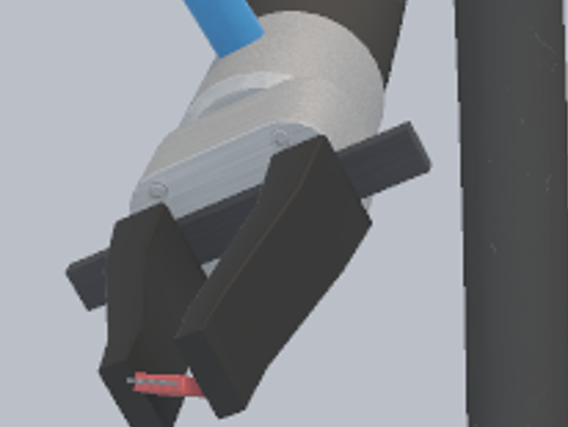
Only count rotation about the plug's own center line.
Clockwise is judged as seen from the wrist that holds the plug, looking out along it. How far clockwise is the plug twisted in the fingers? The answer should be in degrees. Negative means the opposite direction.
-22
